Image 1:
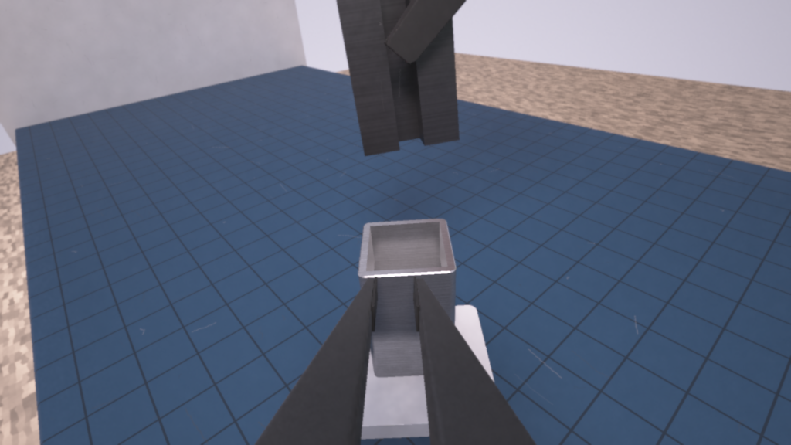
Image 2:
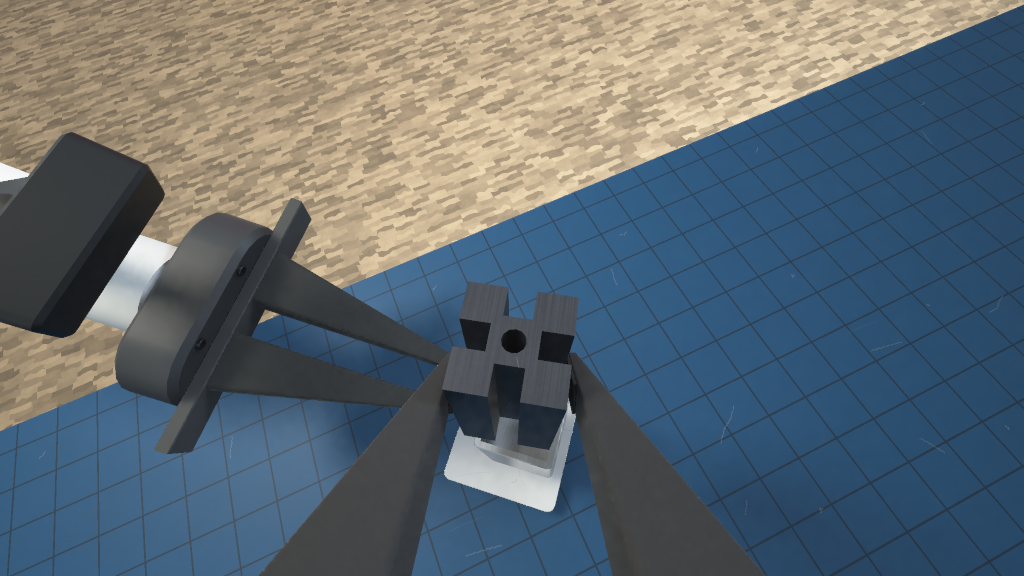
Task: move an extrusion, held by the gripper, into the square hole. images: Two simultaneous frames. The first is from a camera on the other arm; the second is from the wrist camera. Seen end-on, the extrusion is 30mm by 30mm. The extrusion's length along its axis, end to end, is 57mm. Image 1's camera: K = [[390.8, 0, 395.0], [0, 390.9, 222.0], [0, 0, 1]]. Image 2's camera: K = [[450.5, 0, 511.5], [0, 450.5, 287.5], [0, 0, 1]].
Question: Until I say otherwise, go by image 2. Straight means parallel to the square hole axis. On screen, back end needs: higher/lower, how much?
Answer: Lower, 2°
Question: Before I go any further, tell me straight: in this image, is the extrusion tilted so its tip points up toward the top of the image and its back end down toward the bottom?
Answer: No
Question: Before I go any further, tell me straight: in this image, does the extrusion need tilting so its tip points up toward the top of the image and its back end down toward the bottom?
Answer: Yes
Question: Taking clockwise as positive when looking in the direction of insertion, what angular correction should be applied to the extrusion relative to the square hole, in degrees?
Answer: 7°
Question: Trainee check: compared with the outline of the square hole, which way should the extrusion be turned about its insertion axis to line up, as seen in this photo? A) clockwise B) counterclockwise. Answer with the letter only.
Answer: A
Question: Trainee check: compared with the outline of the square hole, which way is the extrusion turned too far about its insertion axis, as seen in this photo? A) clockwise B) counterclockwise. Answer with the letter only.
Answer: B
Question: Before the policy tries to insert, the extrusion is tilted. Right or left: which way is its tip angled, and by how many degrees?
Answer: Left, 4 degrees
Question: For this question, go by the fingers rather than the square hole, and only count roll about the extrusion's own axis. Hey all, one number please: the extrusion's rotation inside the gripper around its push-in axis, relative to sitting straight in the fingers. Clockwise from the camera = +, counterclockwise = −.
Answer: 9°
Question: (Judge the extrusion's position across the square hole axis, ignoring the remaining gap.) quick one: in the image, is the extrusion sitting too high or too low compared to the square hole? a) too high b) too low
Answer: b
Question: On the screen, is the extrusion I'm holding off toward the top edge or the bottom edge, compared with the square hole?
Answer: bottom
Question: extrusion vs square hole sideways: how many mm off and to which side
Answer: 1 mm, left
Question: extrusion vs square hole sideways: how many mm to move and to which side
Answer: 1 mm, right
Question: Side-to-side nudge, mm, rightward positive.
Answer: 1 mm
